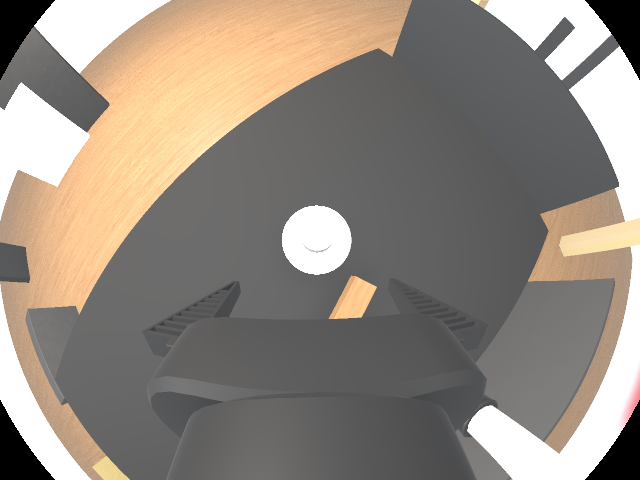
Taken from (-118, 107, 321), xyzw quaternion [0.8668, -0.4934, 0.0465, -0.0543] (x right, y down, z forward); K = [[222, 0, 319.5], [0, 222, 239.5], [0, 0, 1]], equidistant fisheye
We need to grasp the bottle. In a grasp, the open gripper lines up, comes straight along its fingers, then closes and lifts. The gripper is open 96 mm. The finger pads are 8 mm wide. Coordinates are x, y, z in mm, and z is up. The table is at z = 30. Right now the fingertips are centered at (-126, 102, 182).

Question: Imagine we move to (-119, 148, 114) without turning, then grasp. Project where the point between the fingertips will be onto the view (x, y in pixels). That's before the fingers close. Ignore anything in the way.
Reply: (275, 250)

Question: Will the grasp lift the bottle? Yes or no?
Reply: No

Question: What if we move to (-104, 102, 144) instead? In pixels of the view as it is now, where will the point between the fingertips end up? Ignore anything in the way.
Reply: (328, 260)

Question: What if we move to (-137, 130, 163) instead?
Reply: (272, 277)

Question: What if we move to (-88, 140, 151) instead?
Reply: (297, 217)

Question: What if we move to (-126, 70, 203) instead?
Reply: (365, 318)
